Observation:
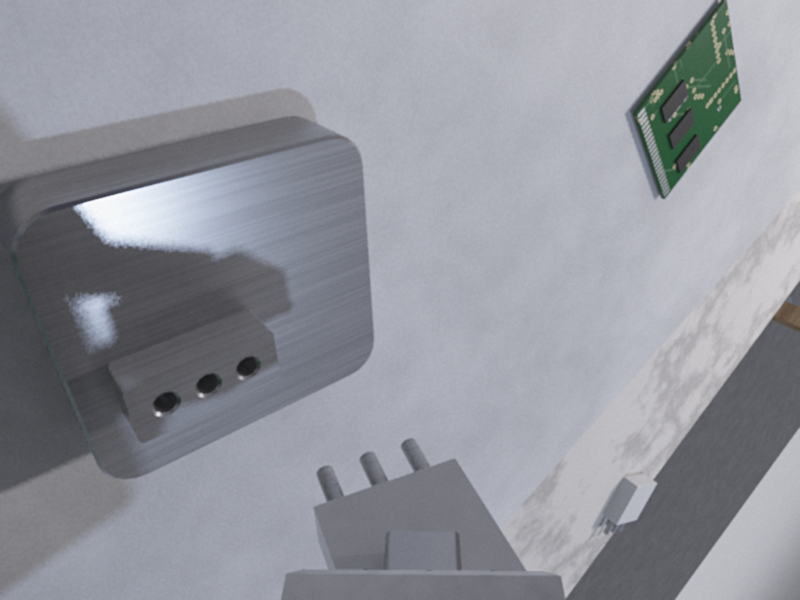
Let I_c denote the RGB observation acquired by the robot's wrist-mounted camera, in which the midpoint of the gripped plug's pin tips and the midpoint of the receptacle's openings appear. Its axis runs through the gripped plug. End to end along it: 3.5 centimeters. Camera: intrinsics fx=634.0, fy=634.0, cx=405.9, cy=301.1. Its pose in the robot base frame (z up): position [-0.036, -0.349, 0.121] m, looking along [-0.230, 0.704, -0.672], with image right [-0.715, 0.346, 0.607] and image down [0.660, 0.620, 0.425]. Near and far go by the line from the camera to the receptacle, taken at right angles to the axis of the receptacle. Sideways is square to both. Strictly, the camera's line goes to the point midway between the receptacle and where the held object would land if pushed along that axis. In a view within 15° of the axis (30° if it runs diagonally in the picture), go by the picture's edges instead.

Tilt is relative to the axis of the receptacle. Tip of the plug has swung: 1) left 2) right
2

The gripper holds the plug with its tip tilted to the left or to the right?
The tip is tilted to the right.

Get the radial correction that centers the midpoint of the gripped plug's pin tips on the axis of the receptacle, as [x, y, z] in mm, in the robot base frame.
[12.2, -15.4, 0.0]

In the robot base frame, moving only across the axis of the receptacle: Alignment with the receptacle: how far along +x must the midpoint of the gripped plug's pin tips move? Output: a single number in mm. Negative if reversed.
+12.2

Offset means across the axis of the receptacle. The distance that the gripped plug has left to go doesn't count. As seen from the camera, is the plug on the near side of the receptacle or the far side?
far

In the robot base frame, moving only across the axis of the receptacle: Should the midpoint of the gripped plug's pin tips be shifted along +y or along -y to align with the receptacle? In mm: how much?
-y, 15.4 mm

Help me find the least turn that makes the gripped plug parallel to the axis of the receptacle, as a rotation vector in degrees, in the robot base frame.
[-5, -14, 0]

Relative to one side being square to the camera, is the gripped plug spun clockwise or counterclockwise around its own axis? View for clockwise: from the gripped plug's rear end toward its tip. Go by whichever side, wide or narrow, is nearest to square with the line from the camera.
Clockwise

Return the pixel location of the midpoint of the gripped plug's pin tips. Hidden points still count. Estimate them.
(367, 457)

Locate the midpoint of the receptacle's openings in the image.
(208, 385)

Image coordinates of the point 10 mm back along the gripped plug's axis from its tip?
(387, 499)

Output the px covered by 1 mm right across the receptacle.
5.6

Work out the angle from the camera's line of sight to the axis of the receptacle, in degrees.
40.3°

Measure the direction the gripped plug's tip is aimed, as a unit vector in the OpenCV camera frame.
[-0.39, -0.51, 0.76]

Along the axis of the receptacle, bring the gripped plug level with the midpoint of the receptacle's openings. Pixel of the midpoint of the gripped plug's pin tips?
(296, 384)

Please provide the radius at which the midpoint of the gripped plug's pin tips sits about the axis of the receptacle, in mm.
19.6 mm
